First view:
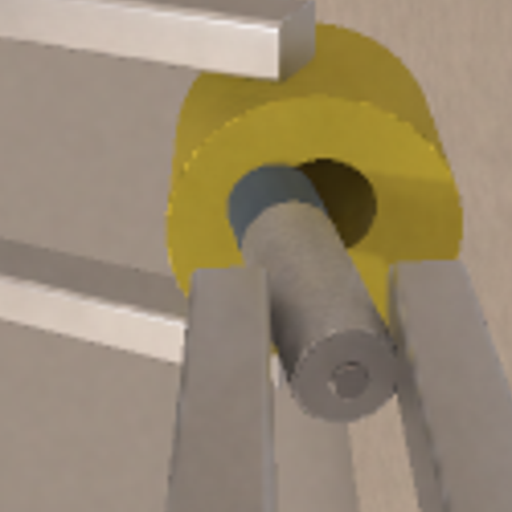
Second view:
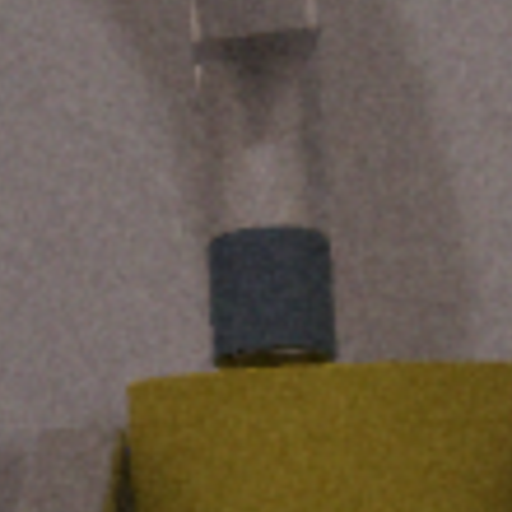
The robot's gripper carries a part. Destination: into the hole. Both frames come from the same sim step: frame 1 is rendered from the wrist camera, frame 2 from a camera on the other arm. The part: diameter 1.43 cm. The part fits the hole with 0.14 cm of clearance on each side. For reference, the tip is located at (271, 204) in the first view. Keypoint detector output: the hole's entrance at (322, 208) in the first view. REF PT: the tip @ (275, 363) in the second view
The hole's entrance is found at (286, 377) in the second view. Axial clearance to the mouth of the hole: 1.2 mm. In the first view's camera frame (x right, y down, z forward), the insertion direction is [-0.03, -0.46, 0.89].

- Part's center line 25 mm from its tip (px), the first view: (305, 280)
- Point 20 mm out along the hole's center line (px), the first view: (330, 269)
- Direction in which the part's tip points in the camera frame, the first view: [-0.20, -0.45, 0.87]
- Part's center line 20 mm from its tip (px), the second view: (266, 196)
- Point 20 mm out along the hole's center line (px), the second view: (278, 210)
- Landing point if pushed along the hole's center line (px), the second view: (275, 374)
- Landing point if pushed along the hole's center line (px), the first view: (271, 201)
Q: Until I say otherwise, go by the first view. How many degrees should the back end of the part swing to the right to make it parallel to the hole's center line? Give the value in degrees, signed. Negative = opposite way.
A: -9.5
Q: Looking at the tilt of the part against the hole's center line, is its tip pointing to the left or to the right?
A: Left
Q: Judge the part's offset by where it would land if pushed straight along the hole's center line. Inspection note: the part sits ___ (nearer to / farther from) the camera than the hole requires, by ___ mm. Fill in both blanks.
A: Nearer to, 2 mm
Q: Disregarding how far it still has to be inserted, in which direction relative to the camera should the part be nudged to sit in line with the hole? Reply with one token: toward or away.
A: away
